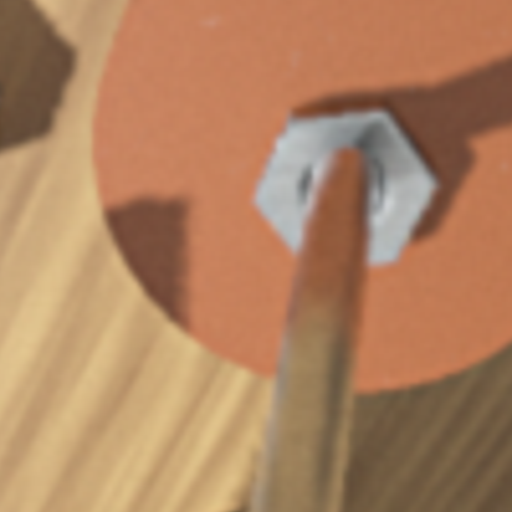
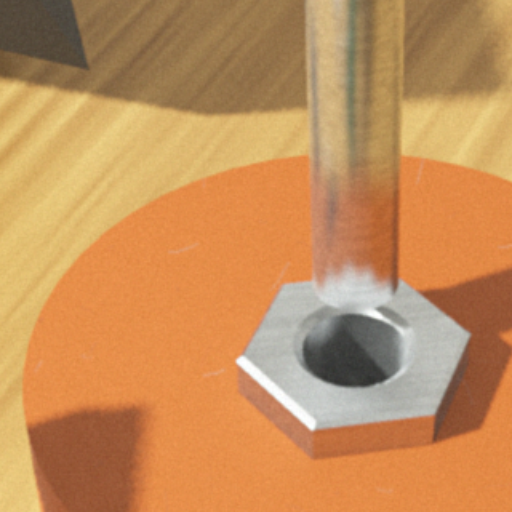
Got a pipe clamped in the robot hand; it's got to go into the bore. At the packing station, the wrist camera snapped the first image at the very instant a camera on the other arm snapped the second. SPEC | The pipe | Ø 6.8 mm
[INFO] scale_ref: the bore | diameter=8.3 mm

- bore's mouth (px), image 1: [344, 195]
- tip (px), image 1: [345, 180]
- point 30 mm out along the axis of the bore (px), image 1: [327, 345]
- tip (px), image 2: [355, 280]
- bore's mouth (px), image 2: [355, 343]
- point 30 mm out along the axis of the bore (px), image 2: [361, 24]
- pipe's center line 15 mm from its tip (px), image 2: [355, 129]
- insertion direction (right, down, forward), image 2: [-0.03, 0.73, 0.68]
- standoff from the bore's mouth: 3.6 mm
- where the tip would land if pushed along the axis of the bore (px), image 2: [355, 313]
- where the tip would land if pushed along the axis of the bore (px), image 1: [347, 164]
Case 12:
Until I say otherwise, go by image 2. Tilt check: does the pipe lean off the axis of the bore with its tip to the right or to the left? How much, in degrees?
1° right
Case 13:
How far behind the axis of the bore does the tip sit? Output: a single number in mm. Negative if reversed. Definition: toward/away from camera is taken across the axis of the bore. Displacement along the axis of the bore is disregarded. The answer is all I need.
3.4
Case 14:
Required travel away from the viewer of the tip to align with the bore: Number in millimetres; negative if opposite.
-3.4
